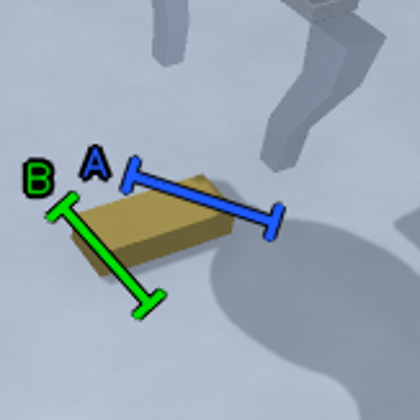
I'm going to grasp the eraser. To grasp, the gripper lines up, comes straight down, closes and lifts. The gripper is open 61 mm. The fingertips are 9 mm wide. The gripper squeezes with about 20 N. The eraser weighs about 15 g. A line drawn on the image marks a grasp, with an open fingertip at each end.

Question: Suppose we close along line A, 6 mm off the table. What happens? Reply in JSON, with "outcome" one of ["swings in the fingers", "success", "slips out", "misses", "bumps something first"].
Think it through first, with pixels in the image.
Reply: Open fingertips: (130, 175) and (274, 222)
Way in: clear.
The fingers overlap it by 7 mm from their tips.
They meet a corner or a slope.
That's too steep for friction to hold.
Answer: {"outcome": "slips out"}
